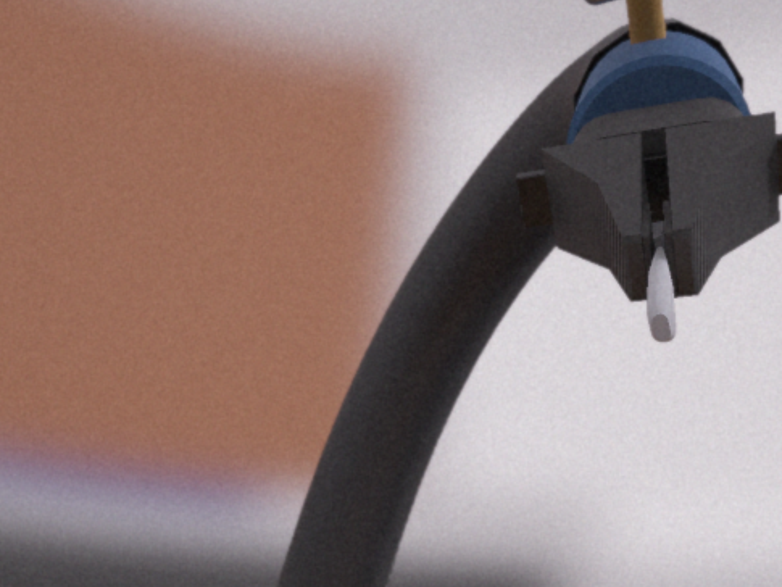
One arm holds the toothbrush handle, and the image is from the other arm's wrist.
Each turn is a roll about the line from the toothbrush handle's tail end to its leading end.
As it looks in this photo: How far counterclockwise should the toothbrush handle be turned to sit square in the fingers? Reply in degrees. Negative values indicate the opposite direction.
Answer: -6
